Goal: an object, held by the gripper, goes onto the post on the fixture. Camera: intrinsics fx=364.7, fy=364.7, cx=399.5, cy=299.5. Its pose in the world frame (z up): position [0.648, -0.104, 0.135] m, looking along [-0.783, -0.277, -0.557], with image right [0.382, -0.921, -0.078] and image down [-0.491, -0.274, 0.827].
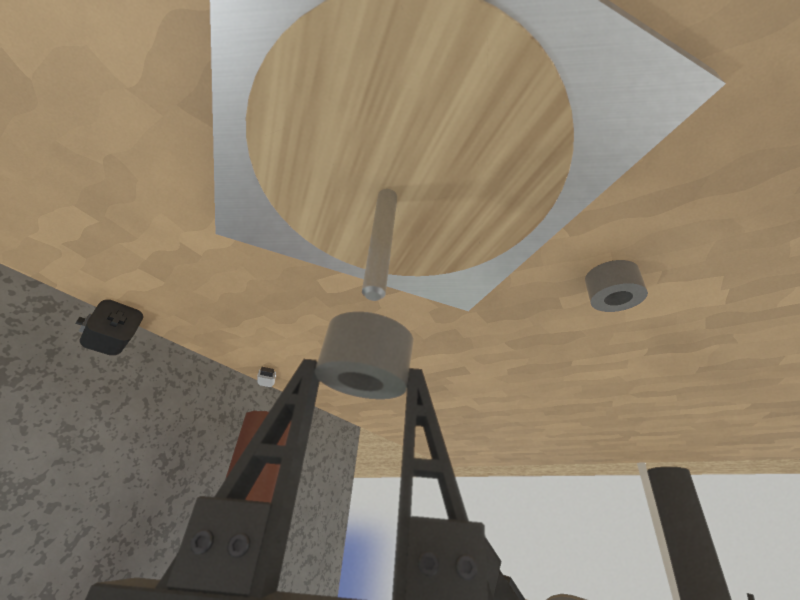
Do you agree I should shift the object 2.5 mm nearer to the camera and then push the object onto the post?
No. That move goes the wrong way. Swing the object's rear end 4° to the right, pivoting on its leading end. Move the object 2.5 mm further from the camera. Then push it straight on.
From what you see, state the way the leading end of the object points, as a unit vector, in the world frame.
[0.02, -0.07, -1.00]
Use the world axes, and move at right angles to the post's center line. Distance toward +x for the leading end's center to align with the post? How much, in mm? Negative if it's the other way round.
-2.7
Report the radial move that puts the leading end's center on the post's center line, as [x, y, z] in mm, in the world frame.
[-2.7, 0.4, 0.0]
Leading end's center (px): x=371, y=334
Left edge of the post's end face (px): x=365, y=295
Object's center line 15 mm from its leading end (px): x=361, y=379
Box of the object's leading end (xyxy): [329, 310, 413, 354]
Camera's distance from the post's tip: 12.6 cm
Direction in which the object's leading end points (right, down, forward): [0.15, -0.81, 0.56]
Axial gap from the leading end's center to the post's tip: 16.2 mm
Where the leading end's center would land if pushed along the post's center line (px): x=376, y=292
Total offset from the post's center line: 2.7 mm
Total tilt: 4°
